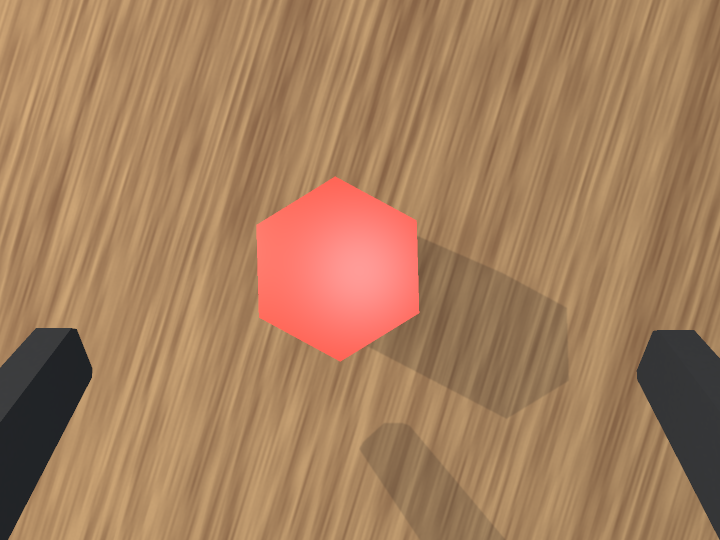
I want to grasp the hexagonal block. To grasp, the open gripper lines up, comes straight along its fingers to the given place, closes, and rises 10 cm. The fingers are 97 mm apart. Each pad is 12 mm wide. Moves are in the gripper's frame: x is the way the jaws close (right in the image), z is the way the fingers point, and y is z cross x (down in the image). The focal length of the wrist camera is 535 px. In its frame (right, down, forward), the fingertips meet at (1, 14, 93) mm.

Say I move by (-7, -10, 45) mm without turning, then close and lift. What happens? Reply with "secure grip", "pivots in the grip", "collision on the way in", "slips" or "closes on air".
secure grip

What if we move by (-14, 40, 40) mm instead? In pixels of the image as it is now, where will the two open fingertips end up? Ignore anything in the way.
(139, 356) and (489, 357)
